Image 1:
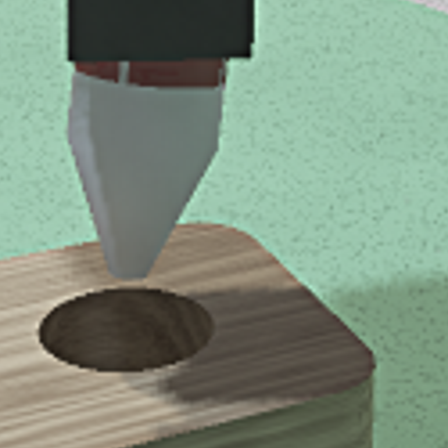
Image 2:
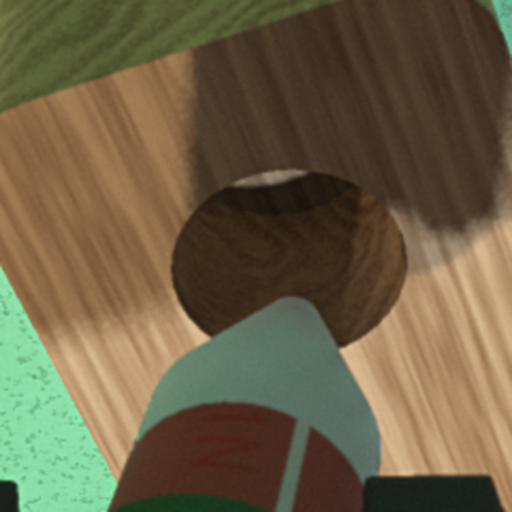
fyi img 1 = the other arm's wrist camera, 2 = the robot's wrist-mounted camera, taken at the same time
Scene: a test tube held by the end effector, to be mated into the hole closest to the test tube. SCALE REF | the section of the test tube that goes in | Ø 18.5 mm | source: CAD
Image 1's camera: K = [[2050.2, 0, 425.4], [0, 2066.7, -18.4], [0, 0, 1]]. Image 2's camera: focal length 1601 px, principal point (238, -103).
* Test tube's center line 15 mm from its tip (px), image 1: (141, 154)
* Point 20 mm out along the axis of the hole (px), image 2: (303, 427)
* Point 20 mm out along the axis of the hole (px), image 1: (125, 179)
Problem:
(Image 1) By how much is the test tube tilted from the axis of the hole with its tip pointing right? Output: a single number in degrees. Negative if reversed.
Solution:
-7
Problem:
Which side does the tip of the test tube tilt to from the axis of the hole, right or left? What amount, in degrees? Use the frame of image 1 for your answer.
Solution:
7° left
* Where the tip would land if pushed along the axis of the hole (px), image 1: (128, 328)
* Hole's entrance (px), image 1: (126, 328)
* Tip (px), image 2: (294, 319)
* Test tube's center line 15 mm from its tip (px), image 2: (266, 426)
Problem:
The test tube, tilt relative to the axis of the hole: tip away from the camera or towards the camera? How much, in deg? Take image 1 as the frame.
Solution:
12° towards
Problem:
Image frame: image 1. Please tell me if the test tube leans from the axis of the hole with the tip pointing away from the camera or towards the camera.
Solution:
Towards
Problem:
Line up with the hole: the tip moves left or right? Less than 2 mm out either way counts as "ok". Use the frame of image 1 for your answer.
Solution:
ok
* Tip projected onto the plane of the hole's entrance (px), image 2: (289, 266)
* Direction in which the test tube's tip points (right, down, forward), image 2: [0.18, -0.31, 0.93]
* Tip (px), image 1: (127, 274)
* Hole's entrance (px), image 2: (289, 268)
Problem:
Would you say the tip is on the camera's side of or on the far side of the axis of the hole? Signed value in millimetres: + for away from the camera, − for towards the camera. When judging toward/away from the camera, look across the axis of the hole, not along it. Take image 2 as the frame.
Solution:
-0.2
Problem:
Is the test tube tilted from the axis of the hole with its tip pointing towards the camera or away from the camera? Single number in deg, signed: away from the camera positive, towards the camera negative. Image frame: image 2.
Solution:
8
